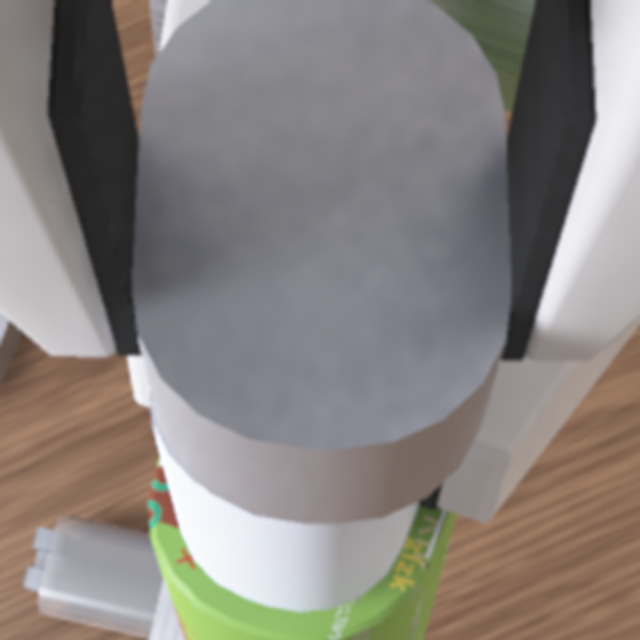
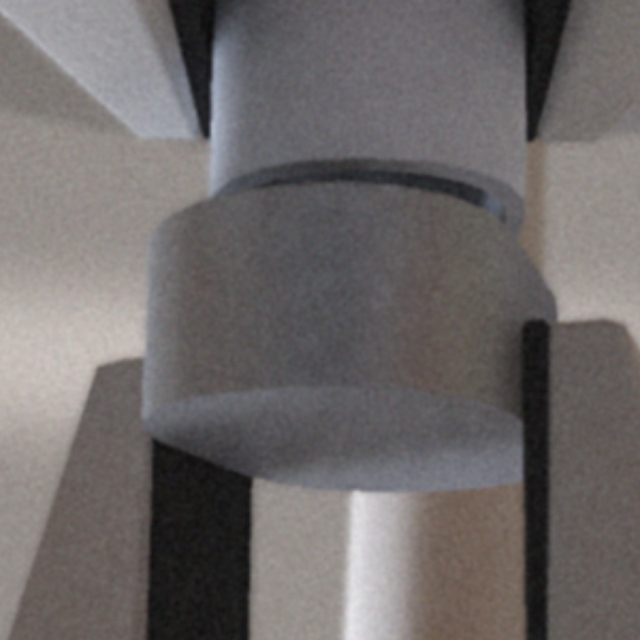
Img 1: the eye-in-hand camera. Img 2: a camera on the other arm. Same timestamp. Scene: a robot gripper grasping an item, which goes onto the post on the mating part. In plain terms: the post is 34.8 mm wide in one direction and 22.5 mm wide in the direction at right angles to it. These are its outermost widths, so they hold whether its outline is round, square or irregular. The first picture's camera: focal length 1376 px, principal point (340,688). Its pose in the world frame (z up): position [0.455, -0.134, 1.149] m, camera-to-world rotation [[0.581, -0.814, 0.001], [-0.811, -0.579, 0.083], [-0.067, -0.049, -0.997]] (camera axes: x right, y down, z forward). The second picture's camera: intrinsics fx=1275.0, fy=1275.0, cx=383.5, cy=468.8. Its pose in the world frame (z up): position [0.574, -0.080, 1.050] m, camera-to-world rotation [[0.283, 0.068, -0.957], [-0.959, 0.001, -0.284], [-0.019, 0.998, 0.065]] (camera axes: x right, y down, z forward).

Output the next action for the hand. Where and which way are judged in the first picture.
Turn the item 20 degrees clockwise, as seen from its rear end. Then guide it straight on.
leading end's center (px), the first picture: (320,301)
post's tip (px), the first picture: (320,318)
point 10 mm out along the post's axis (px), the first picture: (320,251)
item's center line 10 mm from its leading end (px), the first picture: (322,226)
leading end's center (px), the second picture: (367,281)
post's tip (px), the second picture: (368,246)
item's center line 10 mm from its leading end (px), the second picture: (367,408)
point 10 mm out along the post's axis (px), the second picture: (367,374)
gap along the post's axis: 2.7 mm
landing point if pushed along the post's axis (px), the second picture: (367,246)
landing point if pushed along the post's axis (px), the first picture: (320,319)
